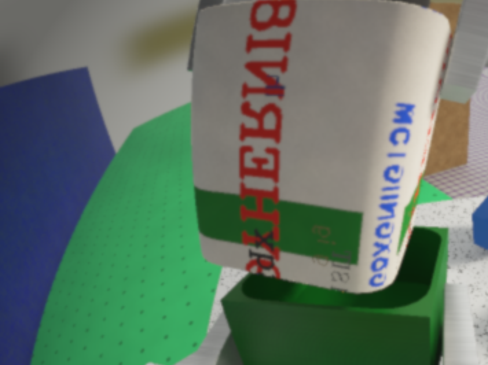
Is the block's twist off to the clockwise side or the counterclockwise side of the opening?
counterclockwise

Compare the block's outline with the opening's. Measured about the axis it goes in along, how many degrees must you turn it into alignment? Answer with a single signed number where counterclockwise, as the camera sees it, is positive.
-2 degrees

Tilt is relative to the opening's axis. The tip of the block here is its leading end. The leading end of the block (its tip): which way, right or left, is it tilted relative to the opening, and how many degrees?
Left, 9°

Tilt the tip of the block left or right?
Right

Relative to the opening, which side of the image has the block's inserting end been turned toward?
Left

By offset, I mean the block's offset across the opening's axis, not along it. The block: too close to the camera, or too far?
Too close

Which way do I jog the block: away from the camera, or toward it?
away

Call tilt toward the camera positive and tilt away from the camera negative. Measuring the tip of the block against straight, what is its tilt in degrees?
-6°

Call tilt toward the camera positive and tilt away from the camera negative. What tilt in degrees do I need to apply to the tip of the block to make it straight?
+6°

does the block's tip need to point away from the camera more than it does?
no

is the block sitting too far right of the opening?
no

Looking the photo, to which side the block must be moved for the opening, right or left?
Right

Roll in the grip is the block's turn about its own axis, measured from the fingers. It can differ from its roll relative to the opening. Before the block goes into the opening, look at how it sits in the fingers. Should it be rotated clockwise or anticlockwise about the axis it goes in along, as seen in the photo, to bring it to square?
It should be rotated anticlockwise.
